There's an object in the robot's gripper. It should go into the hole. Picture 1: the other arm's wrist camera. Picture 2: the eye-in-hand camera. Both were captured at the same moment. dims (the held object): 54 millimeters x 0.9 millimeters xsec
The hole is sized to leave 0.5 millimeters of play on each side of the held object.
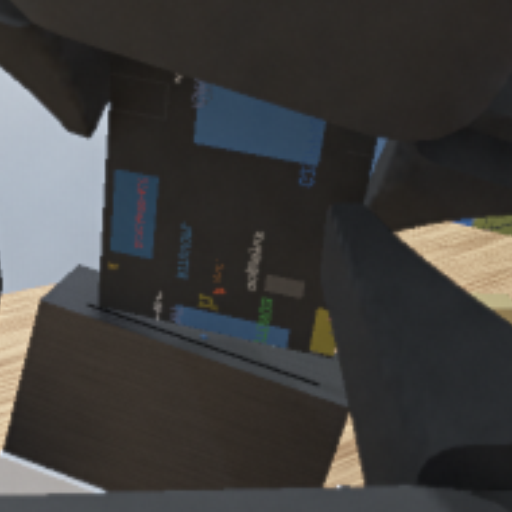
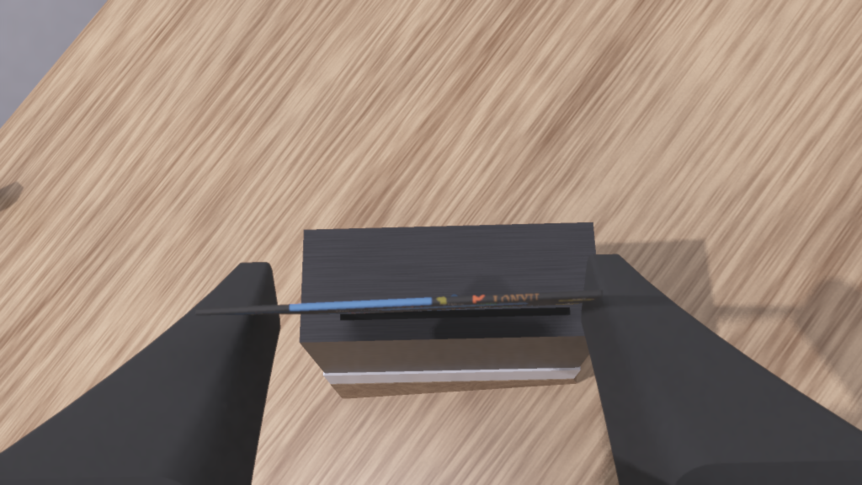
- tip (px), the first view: [212, 331]
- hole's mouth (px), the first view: [201, 344]
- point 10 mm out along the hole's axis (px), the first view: [213, 303]
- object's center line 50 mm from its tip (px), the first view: [238, 127]
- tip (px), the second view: [461, 307]
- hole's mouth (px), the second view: [454, 313]
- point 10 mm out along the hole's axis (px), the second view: [454, 302]
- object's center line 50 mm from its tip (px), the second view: [431, 305]
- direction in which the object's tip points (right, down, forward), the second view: [0.14, 0.09, 0.99]
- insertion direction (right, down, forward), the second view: [0.03, 0.34, 0.94]
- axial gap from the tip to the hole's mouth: 3.5 mm
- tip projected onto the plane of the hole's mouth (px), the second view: [461, 311]
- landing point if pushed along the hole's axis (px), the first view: [208, 345]

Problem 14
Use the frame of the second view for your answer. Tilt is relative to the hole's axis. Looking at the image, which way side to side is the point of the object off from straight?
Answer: Right

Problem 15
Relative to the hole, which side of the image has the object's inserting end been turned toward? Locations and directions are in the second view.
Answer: Right

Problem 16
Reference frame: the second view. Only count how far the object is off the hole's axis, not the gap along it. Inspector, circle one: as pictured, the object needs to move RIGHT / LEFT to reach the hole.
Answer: Left

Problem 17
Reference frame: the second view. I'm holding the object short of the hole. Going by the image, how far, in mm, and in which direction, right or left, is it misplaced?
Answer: 1.6 mm, right

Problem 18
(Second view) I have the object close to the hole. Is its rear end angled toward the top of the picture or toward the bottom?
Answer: Bottom

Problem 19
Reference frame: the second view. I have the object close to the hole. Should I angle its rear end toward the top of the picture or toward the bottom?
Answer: Top
